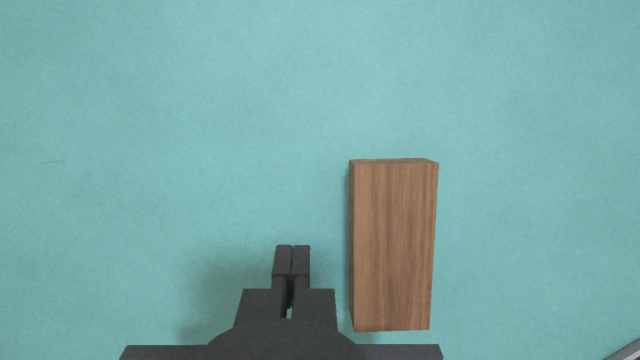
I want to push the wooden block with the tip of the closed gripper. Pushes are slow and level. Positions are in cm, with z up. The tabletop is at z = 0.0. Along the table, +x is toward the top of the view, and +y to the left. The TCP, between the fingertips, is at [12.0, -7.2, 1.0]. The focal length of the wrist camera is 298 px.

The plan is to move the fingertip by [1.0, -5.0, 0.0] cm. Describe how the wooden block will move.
It slides along with almost no turn.

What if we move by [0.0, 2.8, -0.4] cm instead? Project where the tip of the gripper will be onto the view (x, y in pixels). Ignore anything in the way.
[242, 259]

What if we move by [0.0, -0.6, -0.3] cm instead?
[303, 259]

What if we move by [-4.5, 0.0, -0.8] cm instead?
[295, 326]

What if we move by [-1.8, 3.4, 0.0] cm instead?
[231, 293]

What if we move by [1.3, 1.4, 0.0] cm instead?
[267, 240]
